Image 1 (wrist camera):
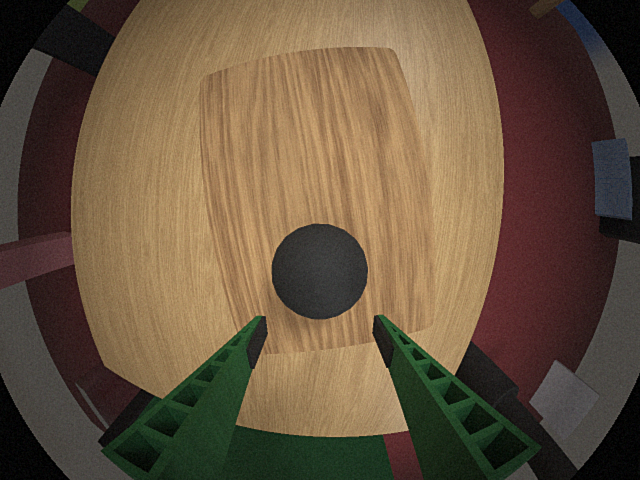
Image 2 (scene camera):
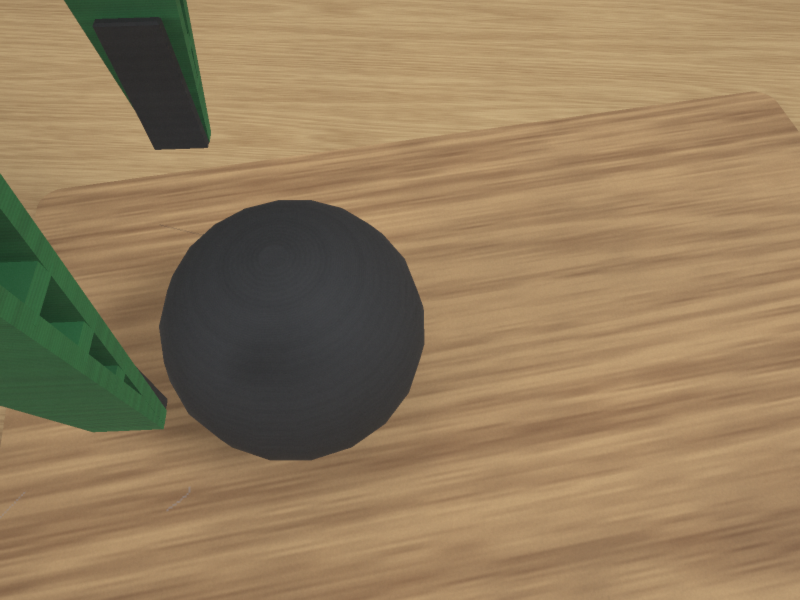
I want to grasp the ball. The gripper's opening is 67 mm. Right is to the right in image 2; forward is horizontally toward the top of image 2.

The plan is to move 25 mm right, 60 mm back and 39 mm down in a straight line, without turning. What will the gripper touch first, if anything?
The ball
